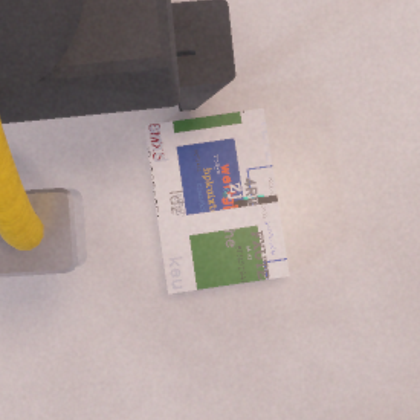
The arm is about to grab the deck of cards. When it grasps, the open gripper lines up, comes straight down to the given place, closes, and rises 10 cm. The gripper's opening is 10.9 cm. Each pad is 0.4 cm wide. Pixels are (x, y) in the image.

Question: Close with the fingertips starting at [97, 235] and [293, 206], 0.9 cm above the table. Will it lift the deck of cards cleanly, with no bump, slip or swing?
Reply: Yes.
